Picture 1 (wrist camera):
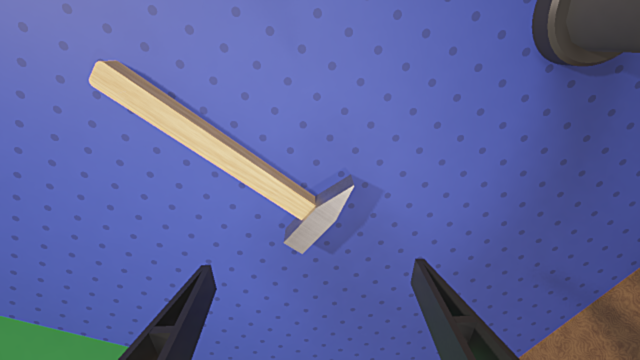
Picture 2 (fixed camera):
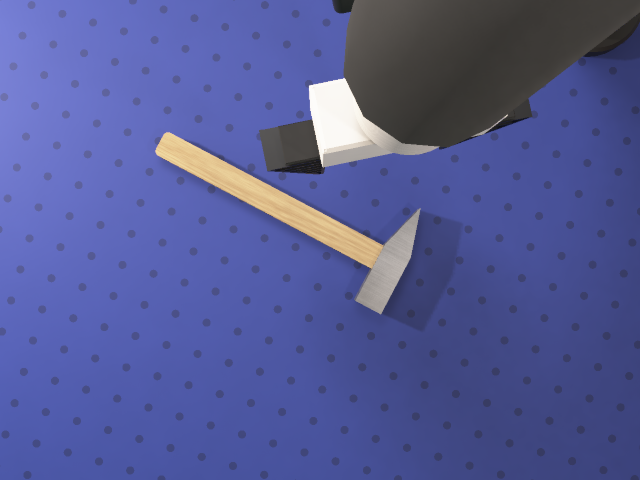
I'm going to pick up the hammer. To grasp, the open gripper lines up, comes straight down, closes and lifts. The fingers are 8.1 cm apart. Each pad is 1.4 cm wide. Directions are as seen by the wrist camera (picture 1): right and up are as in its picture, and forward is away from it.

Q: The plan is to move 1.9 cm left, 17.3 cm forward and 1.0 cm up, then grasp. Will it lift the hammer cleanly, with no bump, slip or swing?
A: No

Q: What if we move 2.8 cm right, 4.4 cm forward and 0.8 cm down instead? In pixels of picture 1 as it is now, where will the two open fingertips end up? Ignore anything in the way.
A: (294, 263) and (436, 259)

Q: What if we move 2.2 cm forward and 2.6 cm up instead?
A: (231, 207) and (397, 204)

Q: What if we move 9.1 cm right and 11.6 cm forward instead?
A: (378, 227) and (474, 224)

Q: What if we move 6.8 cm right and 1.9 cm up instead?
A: (381, 230) and (577, 225)
